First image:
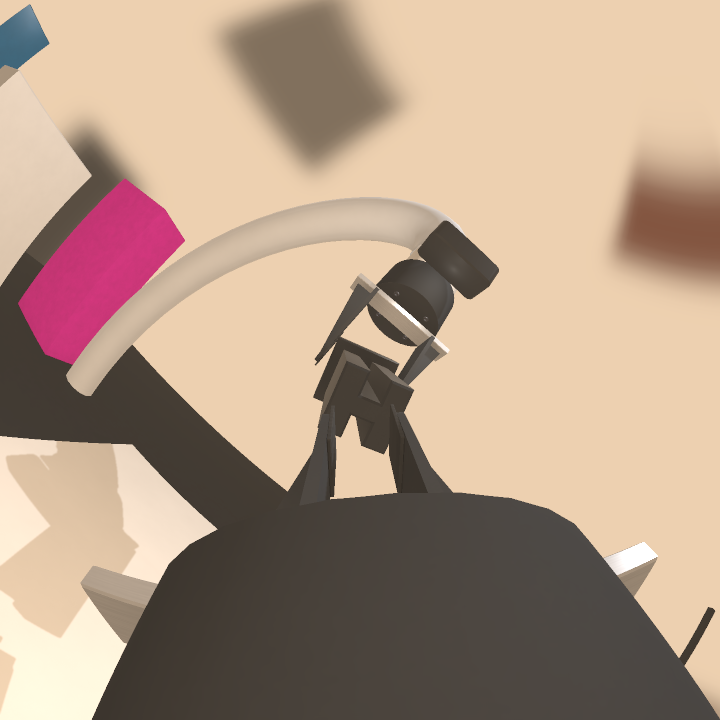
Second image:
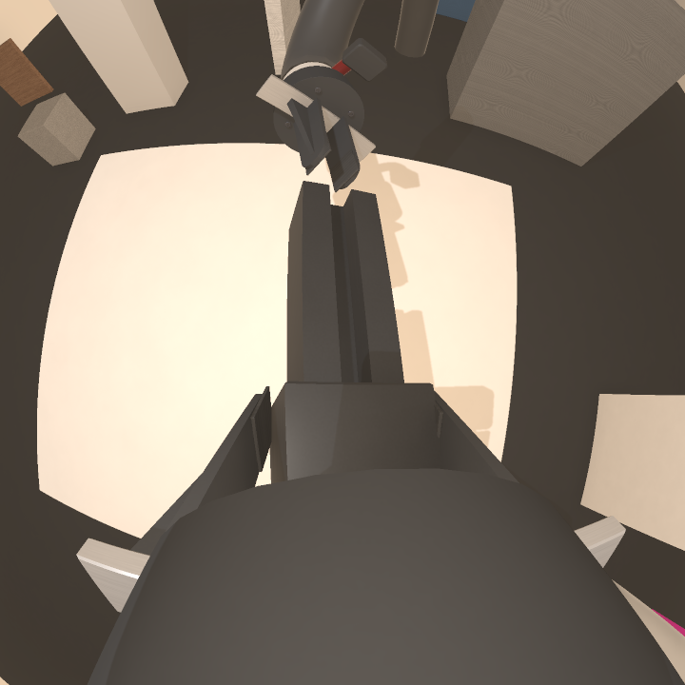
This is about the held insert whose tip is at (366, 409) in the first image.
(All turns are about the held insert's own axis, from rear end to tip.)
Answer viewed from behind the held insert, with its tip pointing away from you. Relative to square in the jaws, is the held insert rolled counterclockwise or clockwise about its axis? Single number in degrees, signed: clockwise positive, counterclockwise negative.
17

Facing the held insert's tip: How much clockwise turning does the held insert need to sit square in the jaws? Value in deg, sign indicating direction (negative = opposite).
17

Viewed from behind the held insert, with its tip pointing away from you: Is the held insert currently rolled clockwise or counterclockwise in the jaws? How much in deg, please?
17 degrees clockwise

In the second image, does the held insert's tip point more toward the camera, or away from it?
away

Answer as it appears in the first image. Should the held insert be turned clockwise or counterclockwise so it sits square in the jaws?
clockwise
